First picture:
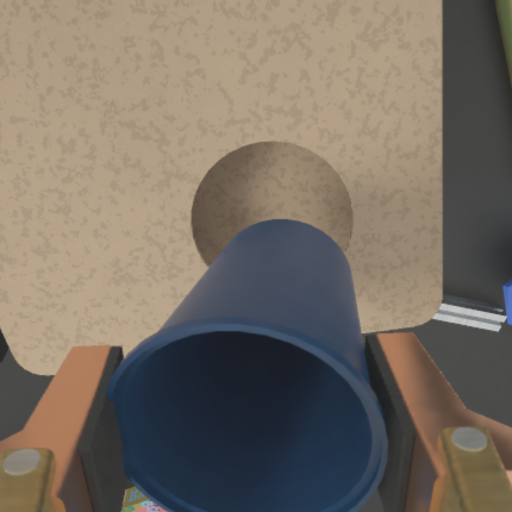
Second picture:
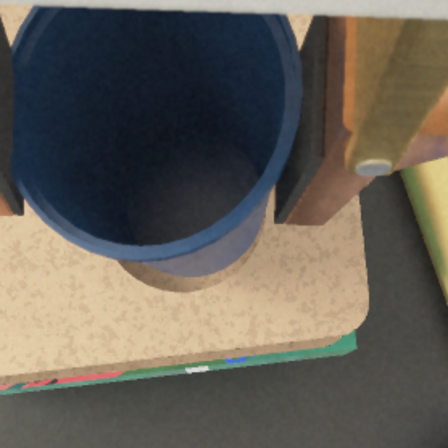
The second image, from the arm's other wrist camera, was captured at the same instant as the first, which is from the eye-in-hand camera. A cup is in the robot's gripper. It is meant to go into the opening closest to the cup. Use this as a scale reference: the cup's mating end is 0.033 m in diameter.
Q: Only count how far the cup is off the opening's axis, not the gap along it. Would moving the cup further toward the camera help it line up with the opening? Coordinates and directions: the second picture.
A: No
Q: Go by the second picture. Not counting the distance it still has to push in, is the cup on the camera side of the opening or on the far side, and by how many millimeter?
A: On the camera side, 6.4 mm.
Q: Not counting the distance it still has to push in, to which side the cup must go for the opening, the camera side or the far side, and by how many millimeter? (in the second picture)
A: To the far side, 6.4 mm.
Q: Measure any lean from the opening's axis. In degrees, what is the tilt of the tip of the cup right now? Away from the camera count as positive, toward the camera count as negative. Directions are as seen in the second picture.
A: +2°
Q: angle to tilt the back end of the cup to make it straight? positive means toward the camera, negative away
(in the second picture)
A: -2°
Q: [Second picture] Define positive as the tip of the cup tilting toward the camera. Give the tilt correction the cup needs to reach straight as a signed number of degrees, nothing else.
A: 2
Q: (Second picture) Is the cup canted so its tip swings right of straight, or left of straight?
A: Right
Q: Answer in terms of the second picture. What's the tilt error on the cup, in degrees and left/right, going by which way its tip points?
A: 8° right
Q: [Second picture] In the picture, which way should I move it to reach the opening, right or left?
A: left
